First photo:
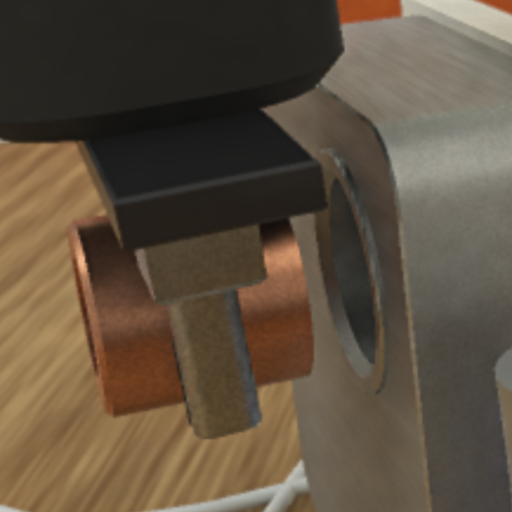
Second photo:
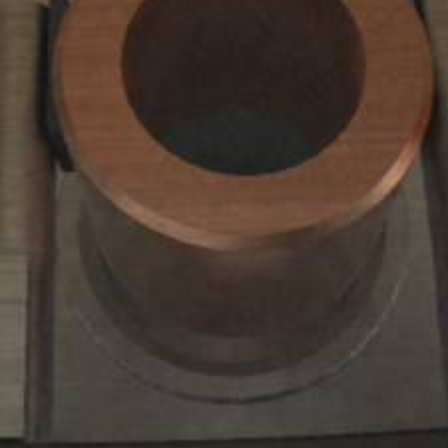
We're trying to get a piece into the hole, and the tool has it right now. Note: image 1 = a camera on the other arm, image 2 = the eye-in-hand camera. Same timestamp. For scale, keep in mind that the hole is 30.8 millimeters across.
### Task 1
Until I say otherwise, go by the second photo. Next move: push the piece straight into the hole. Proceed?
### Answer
Yes. It's lined up and straight, so push it straight in.
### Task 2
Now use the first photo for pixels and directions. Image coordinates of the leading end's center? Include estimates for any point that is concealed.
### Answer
[287, 283]
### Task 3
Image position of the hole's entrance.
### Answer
[343, 273]
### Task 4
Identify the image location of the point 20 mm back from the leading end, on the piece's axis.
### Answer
[157, 307]
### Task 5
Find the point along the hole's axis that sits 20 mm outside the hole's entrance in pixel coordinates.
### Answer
[217, 296]
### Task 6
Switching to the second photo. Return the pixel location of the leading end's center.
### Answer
[235, 194]
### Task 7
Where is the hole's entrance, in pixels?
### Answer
[232, 222]
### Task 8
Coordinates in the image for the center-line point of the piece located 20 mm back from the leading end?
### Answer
[240, 114]
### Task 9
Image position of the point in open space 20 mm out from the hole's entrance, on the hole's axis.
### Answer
[237, 153]
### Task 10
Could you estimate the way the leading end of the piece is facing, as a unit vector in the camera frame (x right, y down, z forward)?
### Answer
[0.15, 0.36, 0.92]
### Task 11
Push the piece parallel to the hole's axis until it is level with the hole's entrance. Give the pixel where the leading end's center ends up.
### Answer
[233, 222]
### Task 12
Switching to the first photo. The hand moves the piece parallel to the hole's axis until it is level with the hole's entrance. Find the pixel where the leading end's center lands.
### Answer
[343, 272]
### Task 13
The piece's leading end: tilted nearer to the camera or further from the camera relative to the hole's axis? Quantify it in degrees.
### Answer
0.3° further
